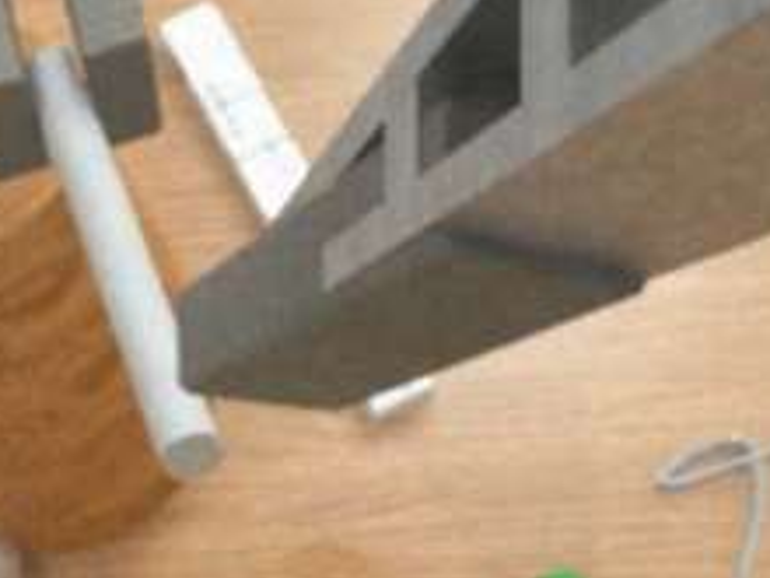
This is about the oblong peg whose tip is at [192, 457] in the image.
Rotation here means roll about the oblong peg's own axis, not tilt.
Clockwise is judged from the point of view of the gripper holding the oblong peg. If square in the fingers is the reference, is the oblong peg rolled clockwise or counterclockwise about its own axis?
clockwise
